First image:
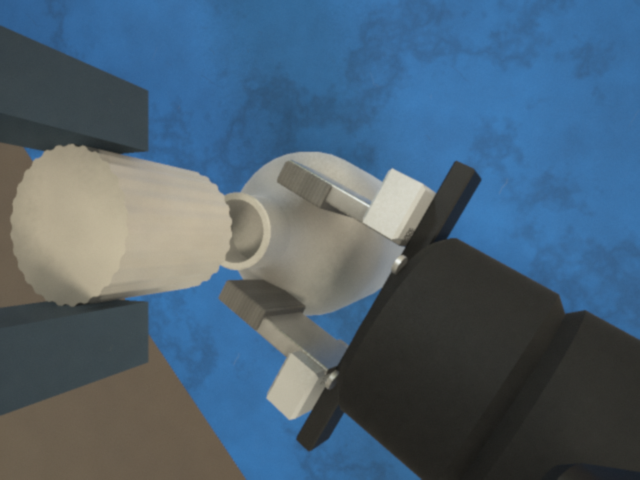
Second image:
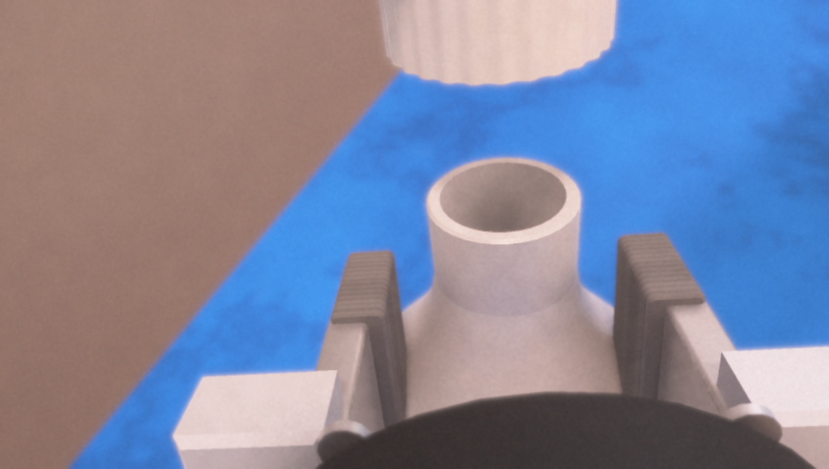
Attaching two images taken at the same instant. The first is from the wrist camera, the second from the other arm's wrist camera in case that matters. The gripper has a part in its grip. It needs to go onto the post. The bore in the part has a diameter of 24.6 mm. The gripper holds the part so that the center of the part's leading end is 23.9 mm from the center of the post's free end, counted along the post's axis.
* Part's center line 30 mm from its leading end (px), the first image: (70, 225)
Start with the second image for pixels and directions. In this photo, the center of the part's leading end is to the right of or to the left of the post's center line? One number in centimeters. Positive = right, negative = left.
0.00
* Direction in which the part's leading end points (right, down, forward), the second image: [0.11, 0.80, 0.59]
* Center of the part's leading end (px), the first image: (181, 229)
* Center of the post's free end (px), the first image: (235, 231)
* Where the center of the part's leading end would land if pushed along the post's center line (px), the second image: (502, 194)
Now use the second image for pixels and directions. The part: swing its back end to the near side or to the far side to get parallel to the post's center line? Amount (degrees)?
0°
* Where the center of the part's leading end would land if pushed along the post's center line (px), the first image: (235, 231)
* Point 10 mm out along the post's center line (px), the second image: (500, 135)
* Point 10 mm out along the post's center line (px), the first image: (215, 230)
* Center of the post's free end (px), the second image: (502, 194)
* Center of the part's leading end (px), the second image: (496, 38)
